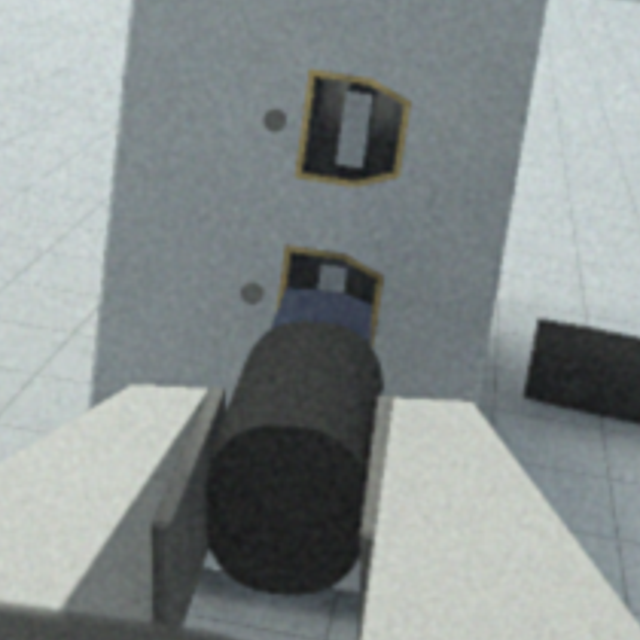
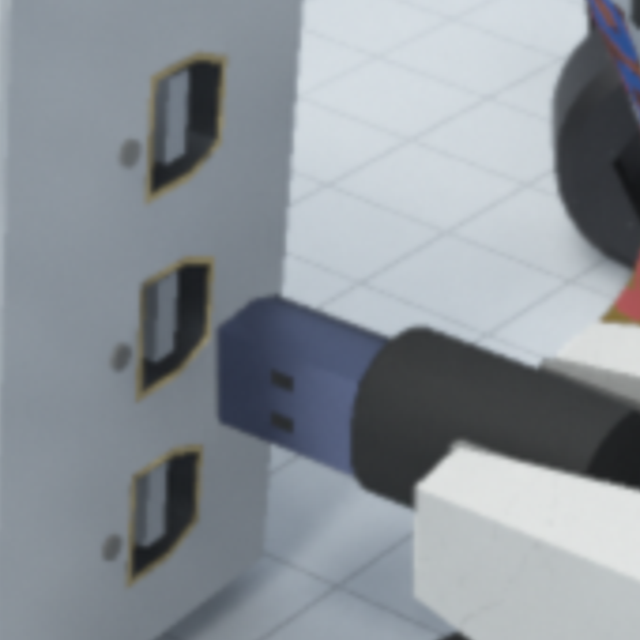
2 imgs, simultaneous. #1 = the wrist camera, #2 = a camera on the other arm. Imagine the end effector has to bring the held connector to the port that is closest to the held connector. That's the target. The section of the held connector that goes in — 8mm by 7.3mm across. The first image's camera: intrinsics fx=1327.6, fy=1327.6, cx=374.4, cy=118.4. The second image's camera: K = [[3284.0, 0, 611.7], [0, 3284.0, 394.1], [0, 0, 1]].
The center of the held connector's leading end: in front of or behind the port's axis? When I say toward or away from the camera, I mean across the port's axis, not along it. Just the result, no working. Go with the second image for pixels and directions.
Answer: Behind
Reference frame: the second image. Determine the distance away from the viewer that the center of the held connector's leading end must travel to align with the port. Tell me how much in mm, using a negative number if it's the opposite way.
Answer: -0.8
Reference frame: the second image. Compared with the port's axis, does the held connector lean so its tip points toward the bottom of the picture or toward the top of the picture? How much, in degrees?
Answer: 0°
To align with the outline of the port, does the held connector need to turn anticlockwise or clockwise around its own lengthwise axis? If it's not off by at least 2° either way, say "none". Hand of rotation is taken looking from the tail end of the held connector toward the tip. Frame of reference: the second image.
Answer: Clockwise
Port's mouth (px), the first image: (328, 304)
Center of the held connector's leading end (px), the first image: (328, 334)
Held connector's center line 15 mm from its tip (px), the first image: (309, 410)
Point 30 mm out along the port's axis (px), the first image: (287, 462)
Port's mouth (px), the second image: (175, 320)
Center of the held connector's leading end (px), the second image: (244, 349)
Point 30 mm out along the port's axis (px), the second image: (541, 462)
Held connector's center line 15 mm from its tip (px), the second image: (425, 420)
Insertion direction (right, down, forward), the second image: [-0.87, -0.33, 0.37]
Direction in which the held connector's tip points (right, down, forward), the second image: [-0.87, -0.33, 0.37]
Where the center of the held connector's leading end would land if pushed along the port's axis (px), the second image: (179, 324)
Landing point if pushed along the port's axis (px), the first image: (333, 311)
